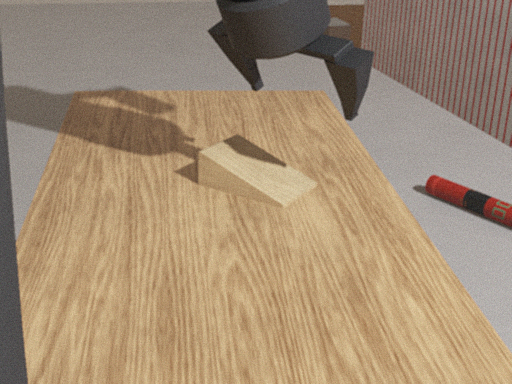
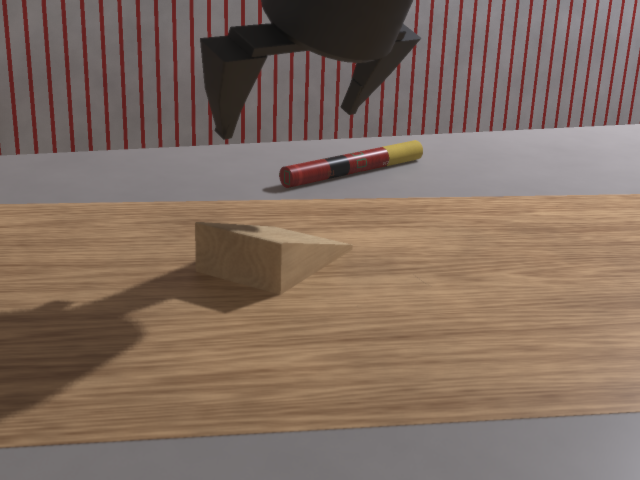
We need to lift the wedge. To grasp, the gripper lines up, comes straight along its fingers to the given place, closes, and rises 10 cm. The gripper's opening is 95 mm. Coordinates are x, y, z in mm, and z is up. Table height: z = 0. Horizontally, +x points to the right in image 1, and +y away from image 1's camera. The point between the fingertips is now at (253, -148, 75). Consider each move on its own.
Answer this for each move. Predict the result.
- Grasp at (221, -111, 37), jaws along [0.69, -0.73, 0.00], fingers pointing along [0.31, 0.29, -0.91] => The fingers miss it, and close on air.
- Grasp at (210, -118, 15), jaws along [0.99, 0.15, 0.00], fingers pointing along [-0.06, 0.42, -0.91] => It slips out as the fingers close.
